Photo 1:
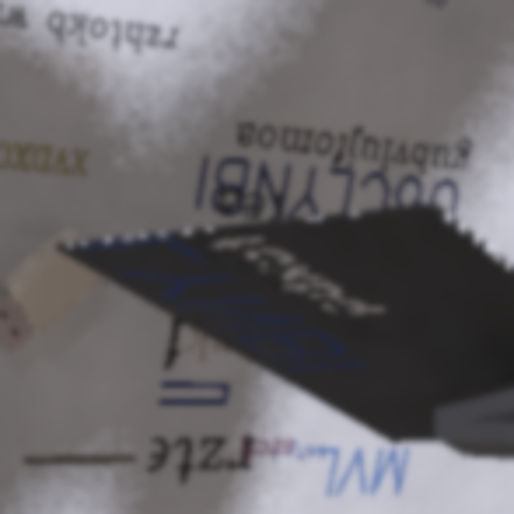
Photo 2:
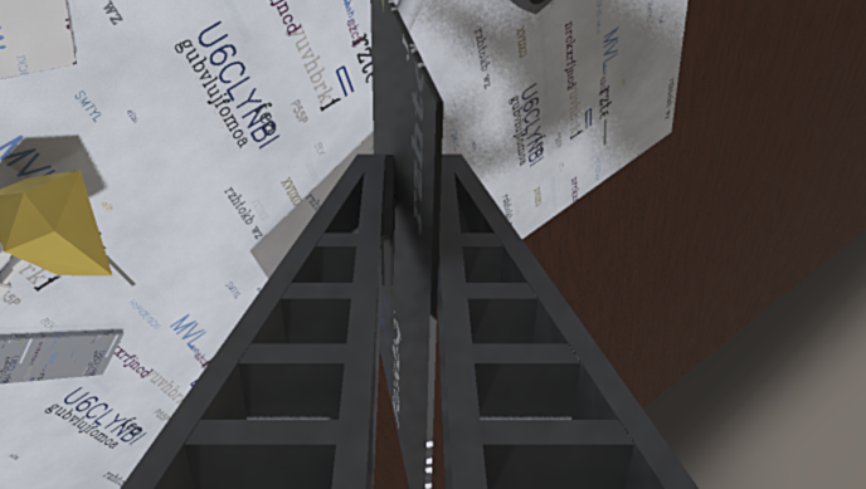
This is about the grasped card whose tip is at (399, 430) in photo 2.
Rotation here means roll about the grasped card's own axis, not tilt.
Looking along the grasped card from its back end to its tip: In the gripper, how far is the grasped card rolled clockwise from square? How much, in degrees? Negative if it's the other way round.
-10
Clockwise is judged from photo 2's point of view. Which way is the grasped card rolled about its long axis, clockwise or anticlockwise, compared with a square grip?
anticlockwise
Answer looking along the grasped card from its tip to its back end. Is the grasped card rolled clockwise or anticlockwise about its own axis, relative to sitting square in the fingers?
clockwise
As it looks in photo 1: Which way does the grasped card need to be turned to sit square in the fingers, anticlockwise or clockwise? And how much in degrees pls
anticlockwise, 10°
